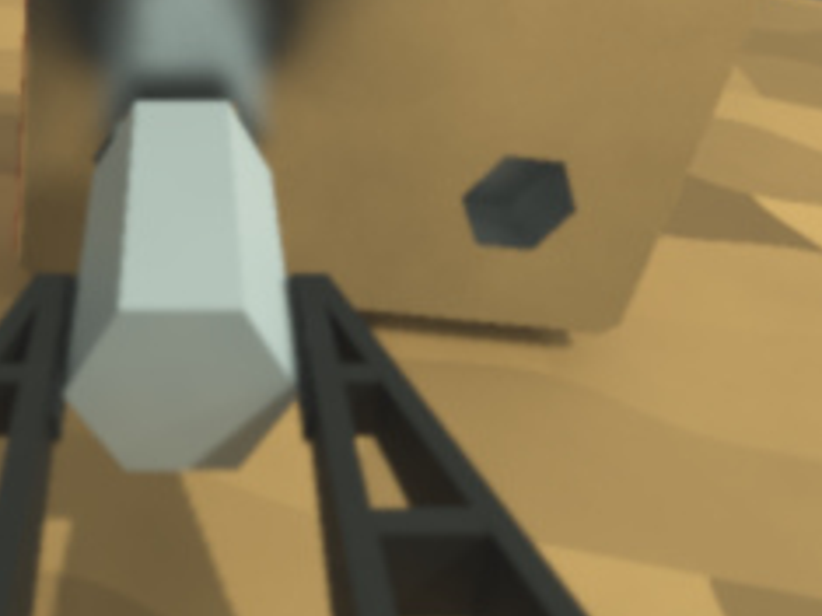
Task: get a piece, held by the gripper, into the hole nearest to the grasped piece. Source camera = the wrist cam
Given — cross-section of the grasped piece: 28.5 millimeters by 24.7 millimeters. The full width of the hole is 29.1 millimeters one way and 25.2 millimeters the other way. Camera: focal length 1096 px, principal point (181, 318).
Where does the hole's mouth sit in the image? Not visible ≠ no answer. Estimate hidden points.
(179, 167)
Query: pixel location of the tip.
(181, 172)
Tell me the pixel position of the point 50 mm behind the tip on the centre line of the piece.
(181, 363)
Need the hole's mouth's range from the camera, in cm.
18.4 cm
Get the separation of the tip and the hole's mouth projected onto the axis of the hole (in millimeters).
5.9 mm
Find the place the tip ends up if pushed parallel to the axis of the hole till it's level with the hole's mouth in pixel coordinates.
(181, 155)
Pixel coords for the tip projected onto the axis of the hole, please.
(179, 184)
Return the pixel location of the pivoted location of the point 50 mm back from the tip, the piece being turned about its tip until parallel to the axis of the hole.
(181, 363)
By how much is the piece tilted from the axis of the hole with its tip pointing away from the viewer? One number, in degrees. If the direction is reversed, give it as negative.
0.0
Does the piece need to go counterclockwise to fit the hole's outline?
No
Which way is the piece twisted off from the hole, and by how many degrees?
Counterclockwise, 6.9°
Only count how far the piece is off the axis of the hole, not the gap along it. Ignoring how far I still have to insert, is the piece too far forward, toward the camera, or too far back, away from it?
It's too far forward.
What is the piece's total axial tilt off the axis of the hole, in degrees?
0.0°
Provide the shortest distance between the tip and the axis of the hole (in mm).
2.2 mm
